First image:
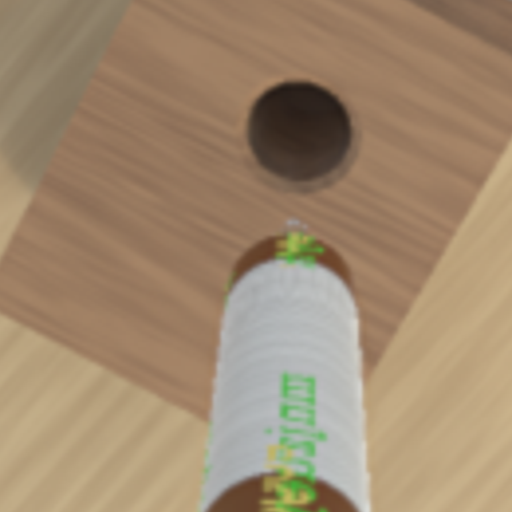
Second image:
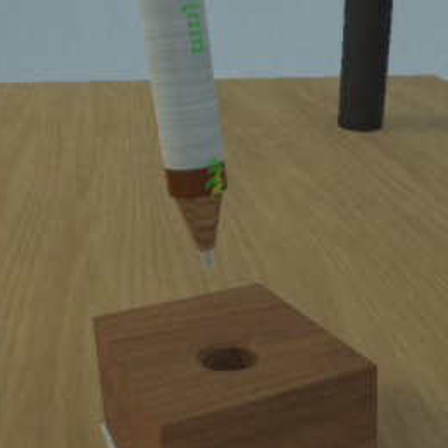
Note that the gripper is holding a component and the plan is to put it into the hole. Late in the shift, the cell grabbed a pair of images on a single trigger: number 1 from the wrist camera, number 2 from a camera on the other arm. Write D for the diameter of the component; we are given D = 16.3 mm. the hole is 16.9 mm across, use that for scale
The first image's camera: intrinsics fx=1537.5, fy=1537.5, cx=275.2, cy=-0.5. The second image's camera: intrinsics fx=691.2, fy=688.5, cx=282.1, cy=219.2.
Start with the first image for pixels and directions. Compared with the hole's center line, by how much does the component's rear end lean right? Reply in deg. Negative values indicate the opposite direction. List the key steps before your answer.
Leading end at [293, 224]
50 mm back along its center line: [287, 399]
If it were straight, that would be at [248, 396]
The difference has a component of 38.8 px right
At about 9.16 px/mm, that's 38.8 / 9.16 = 4.2 mm
Its rear end leans asin(4.2 / 50) = 5° that way, so its leading end points left
=> 5
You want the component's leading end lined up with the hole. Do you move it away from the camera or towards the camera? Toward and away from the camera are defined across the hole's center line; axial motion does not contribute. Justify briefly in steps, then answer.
The first image: leading end at [293, 224], hole at [297, 134]
The second image: leading end at [208, 267], hole at [230, 355]
Let g be the gap along the axis, d the offset away from the first image's camera, and s the offset to the right in the first image
s ≈ 3.0 mm
In the first image it looks 12.3 mm out along the axis: 0.33 g + 0.94 d - 0.02 s = 12.3
In the second image it looks 25.1 mm out along the axis: 0.9 g + 0.36 d - 0.24 s = 25.1
Solving: g = 27.3 mm, d = 3.6 mm
=> towards
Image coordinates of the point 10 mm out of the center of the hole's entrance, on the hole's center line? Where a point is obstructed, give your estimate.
[291, 155]
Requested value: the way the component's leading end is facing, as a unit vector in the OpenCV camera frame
[0.02, -0.24, 0.97]
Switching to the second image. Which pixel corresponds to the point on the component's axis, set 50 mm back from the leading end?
[184, 90]
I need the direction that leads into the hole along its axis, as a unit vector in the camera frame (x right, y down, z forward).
[0.04, 0.97, 0.25]
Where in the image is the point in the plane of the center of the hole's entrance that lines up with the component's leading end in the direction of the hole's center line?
[215, 354]
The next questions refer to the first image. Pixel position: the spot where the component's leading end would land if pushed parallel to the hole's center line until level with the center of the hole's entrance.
[310, 159]
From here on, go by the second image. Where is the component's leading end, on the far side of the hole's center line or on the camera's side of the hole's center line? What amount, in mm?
far side, 1.3 mm
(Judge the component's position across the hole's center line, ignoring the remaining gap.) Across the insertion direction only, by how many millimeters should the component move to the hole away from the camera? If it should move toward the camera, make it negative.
-1.3 mm
